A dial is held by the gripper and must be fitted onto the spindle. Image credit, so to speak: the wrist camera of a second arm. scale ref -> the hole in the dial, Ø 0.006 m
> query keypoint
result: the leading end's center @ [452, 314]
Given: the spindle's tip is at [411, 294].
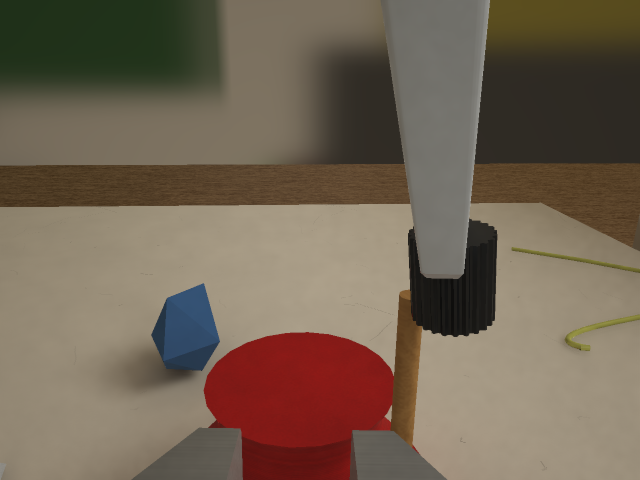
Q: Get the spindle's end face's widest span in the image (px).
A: 26 px
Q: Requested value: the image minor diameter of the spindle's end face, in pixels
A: 10 px
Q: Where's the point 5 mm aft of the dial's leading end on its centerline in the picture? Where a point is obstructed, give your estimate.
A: [452, 291]
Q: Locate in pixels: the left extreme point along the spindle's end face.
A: [399, 293]
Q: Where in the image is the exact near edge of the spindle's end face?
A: [411, 300]
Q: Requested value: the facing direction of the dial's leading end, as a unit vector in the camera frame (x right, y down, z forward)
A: [0.11, 0.93, 0.36]
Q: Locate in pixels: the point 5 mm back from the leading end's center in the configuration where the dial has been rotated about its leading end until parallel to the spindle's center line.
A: [454, 291]
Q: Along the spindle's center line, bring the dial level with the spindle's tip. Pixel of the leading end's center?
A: [450, 327]
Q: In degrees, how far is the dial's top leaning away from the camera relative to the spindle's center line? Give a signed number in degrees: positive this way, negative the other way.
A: -5
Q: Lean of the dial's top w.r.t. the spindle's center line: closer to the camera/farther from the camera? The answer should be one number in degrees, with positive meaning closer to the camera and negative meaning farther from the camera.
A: 5
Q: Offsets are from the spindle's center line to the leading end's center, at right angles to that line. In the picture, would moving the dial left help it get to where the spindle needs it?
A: Yes
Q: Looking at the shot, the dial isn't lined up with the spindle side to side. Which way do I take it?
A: Left
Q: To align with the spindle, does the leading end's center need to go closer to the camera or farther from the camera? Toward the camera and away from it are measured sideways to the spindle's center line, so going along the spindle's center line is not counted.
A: Farther
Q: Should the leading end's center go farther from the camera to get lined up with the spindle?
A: Yes
